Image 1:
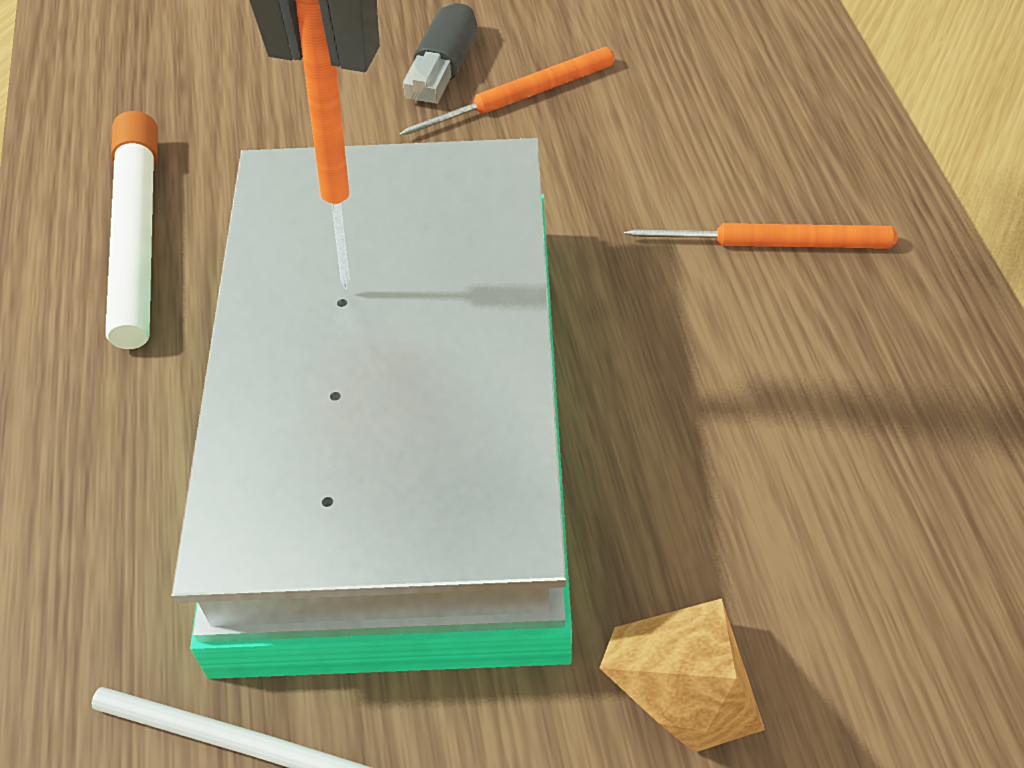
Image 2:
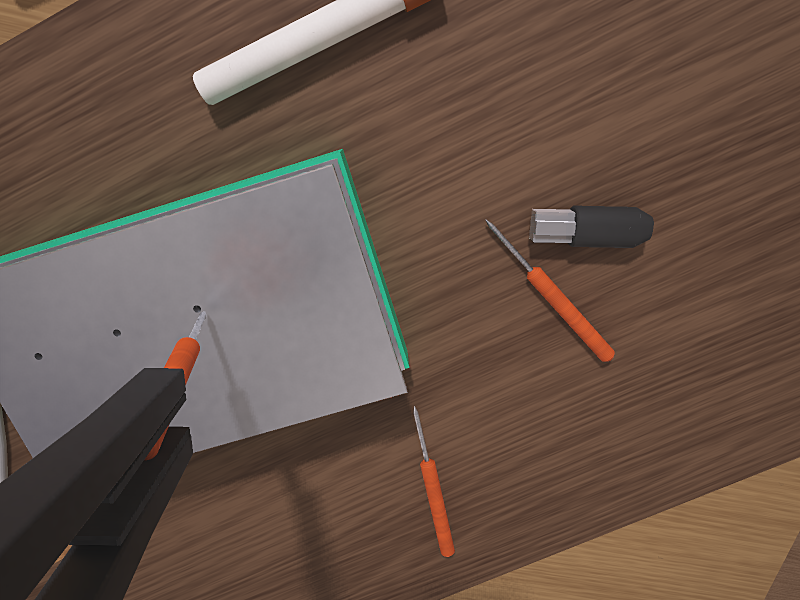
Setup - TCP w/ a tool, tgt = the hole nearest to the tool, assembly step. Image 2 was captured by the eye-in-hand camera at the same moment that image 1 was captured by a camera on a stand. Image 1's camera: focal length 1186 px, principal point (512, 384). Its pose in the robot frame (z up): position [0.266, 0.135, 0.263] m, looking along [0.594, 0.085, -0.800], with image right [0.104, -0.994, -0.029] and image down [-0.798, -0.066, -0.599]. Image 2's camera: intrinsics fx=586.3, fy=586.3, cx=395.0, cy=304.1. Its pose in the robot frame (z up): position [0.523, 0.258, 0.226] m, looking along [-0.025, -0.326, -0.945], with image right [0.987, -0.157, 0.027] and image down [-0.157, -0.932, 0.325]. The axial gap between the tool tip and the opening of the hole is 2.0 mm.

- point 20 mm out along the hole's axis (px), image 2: (177, 331)
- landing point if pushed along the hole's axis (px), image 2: (206, 309)
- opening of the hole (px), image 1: (342, 302)
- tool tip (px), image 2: (204, 311)
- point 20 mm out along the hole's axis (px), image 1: (329, 247)
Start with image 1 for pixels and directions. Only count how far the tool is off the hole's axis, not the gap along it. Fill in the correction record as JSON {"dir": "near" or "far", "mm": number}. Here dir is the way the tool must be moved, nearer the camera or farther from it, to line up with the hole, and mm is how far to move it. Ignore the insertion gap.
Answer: {"dir": "near", "mm": 2.6}
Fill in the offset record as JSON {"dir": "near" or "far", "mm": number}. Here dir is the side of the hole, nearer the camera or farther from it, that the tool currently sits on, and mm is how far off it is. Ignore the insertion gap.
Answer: {"dir": "far", "mm": 2.6}
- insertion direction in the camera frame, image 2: [-0.03, -0.33, 0.95]
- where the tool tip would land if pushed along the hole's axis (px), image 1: (347, 294)
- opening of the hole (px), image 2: (197, 308)
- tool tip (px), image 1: (346, 288)
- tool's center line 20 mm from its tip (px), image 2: (193, 335)
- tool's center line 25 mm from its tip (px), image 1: (336, 209)
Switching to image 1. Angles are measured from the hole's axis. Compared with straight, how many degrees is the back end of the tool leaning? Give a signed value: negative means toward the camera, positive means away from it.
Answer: +5°
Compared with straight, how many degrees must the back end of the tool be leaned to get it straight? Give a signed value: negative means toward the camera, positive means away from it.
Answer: -5°
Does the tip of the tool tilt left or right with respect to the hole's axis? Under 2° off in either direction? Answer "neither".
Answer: left
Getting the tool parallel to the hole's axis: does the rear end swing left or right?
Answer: left
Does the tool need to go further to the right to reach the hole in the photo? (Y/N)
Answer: N
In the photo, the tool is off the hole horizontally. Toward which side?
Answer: The right side
